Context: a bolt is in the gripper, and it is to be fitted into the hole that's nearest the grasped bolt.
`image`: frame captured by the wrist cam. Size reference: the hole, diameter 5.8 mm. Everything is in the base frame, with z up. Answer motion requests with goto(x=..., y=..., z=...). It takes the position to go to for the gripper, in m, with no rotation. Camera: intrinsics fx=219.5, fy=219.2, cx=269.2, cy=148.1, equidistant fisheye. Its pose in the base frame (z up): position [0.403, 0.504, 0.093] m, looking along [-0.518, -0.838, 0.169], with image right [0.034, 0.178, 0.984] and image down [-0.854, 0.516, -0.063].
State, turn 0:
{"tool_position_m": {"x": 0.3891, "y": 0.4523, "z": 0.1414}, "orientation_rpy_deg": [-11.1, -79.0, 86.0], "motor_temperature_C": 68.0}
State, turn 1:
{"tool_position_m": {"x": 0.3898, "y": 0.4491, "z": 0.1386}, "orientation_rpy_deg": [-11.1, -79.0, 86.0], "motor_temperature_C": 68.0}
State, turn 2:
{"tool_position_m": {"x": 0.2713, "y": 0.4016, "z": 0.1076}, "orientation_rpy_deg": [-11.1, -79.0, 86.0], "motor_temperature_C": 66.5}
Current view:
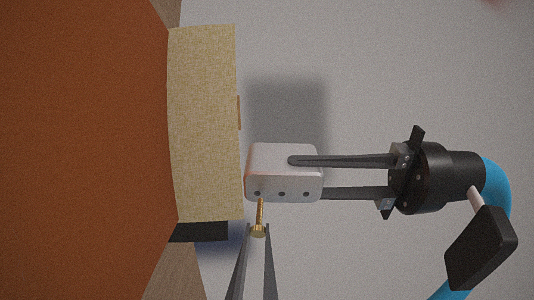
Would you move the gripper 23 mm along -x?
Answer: goto(x=0.2483, y=0.4016, z=0.1076)
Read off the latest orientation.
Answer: [-11.1, -79.0, 86.0]
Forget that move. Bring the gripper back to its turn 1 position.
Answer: goto(x=0.3898, y=0.4491, z=0.1386)
